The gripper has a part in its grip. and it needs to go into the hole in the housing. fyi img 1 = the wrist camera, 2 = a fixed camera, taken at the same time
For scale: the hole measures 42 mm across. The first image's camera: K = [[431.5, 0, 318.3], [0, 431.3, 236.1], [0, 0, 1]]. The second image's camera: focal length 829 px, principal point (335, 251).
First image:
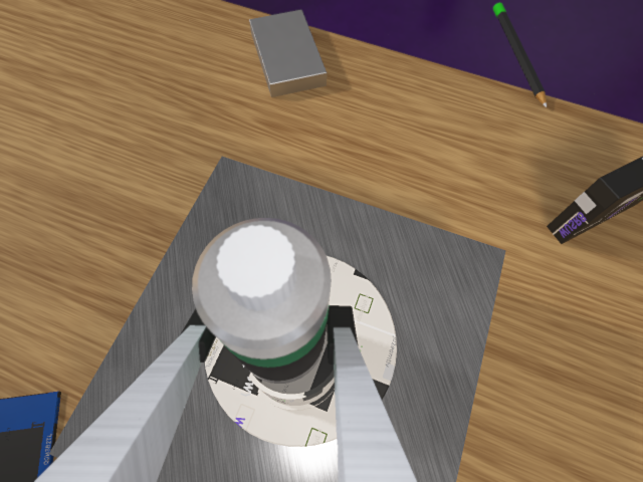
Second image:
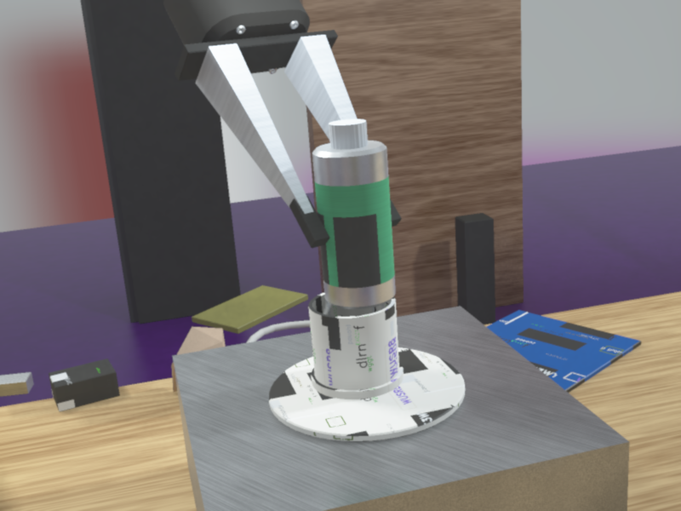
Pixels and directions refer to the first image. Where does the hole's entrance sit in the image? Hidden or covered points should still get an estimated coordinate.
(292, 343)
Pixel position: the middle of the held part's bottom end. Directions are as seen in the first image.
(281, 339)
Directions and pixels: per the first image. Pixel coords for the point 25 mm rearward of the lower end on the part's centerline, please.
(277, 325)
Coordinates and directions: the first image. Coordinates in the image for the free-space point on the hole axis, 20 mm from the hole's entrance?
(289, 333)
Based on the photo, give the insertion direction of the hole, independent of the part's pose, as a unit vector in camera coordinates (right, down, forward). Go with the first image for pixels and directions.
[-0.01, 0.42, 0.91]
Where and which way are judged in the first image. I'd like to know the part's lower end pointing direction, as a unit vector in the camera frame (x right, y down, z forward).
[-0.01, 0.42, 0.91]
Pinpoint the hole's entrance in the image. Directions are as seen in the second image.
(351, 301)
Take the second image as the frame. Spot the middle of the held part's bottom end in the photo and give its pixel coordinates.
(360, 297)
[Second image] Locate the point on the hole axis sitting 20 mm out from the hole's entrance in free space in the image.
(349, 265)
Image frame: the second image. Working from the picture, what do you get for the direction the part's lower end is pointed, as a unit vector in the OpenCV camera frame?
[0.08, 0.95, 0.29]
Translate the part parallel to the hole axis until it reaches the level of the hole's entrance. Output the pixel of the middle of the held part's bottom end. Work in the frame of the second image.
(360, 300)
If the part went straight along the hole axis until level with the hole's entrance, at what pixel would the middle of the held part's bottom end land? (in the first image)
(281, 339)
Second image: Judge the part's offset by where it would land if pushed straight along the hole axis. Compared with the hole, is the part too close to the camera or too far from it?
Too far
